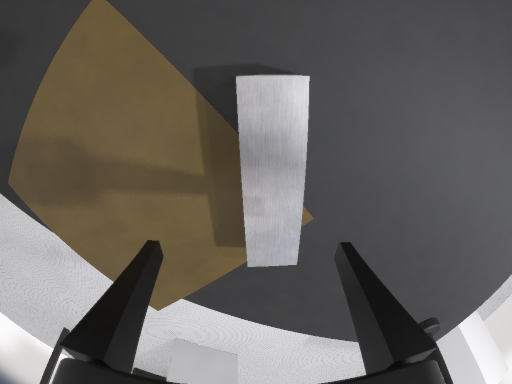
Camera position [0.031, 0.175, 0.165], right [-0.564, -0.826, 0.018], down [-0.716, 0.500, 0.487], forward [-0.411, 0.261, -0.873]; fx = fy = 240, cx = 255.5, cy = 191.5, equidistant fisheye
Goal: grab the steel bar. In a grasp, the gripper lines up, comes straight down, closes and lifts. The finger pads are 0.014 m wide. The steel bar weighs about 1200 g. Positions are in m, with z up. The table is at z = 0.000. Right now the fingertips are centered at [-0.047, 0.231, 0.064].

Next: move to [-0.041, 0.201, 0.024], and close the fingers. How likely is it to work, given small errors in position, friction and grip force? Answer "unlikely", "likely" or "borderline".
borderline

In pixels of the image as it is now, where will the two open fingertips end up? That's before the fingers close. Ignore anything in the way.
[202, 184] and [353, 186]

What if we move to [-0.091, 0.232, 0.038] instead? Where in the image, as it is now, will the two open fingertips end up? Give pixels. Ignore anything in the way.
[211, 261] and [345, 259]

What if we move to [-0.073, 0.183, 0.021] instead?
[251, 202] and [384, 202]

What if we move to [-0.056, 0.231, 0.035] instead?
[182, 228] and [329, 229]

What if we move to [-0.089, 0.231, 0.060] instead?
[208, 282] and [354, 278]
